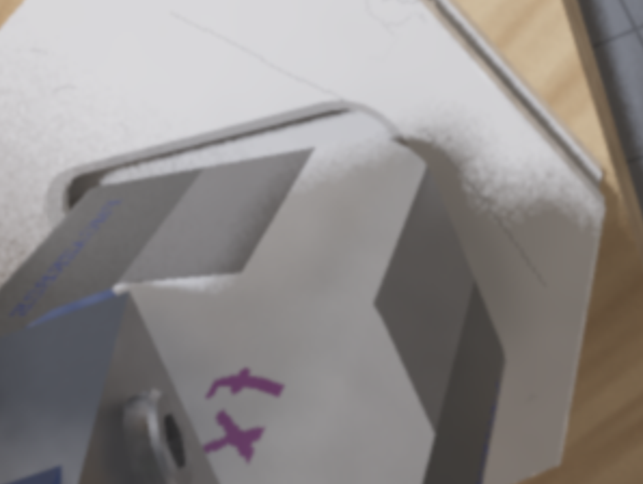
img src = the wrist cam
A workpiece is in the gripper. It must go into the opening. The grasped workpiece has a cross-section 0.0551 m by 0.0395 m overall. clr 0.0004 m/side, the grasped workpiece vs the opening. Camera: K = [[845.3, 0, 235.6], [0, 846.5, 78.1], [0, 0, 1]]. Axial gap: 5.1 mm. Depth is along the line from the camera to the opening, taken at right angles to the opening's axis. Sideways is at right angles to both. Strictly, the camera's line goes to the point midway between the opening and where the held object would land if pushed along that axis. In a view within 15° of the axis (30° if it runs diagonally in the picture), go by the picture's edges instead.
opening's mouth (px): (244, 270)
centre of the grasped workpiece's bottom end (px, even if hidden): (277, 280)
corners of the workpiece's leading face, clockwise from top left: (71, 191), (412, 130), (515, 383), (182, 386)
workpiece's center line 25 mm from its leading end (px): (201, 423)
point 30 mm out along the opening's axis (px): (160, 411)
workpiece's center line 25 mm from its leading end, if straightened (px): (213, 404)
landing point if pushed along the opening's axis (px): (288, 261)

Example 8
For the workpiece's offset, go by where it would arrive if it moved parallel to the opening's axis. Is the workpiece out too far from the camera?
No

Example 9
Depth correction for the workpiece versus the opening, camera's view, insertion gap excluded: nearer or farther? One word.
farther

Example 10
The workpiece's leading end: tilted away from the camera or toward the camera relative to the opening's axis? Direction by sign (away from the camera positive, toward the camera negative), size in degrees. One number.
-9

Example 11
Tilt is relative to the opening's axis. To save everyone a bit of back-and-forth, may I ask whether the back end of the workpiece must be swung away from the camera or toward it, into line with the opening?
Toward

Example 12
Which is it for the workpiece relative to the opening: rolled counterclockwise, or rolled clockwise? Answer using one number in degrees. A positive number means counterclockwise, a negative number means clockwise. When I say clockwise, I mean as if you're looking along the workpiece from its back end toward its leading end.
0
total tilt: 9°
